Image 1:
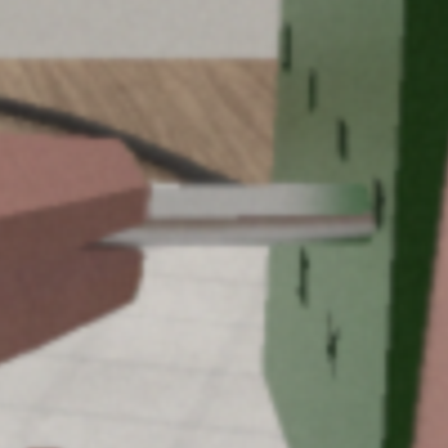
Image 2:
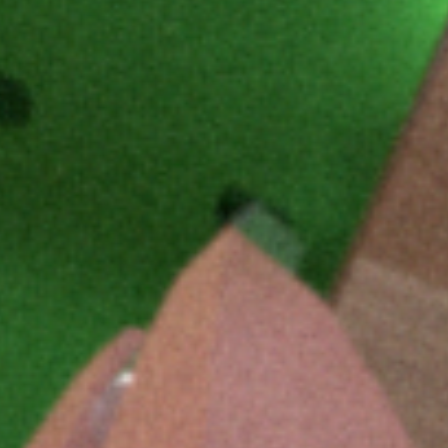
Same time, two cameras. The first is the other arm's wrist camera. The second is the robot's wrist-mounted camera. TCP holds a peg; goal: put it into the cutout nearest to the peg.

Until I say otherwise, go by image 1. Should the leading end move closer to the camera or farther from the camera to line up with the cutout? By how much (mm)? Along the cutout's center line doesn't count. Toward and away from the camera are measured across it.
2.3 mm farther
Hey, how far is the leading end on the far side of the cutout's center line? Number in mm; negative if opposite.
-2.3
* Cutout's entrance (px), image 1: (378, 199)
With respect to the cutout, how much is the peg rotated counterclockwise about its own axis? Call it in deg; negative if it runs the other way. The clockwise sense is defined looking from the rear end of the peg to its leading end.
-21
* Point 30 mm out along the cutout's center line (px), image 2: (171, 284)
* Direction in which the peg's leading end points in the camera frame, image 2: [0.21, -0.03, 0.98]
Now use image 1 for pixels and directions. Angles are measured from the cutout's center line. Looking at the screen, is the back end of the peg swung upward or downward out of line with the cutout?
downward
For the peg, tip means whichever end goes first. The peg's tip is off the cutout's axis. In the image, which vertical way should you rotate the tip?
Down
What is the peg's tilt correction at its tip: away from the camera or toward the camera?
The tip needs 4° toward the camera.
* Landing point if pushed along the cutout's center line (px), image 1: (381, 212)
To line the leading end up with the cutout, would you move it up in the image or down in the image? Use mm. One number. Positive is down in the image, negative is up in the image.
-1.6
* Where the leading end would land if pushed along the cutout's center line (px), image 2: (270, 235)
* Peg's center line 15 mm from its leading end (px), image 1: (257, 214)
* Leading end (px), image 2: (267, 239)
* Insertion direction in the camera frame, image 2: [0.28, 0.01, 0.96]
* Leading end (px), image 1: (368, 212)
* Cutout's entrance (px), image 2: (251, 217)
